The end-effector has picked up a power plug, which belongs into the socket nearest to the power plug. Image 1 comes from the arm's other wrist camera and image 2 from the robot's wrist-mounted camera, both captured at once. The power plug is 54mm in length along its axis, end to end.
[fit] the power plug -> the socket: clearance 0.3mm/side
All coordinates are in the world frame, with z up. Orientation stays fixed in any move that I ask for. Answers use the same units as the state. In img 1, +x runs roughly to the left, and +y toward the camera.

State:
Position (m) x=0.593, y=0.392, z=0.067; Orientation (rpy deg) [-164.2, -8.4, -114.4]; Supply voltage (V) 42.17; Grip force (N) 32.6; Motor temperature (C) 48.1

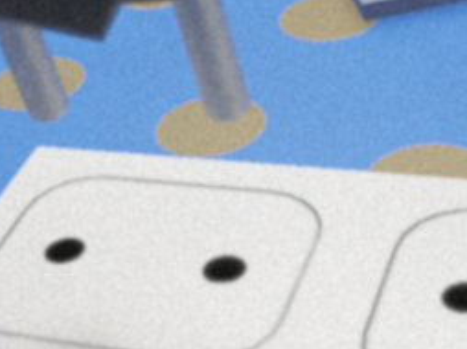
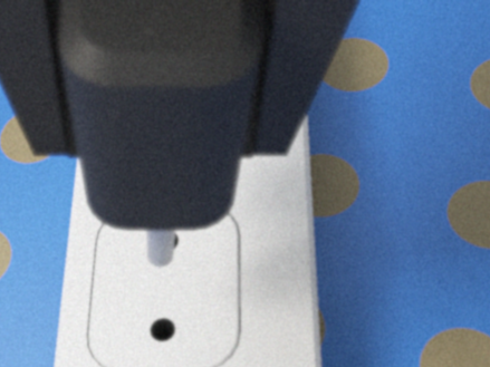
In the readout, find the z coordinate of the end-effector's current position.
0.067 m
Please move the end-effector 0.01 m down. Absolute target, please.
x=0.593, y=0.392, z=0.057
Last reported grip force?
32.6 N
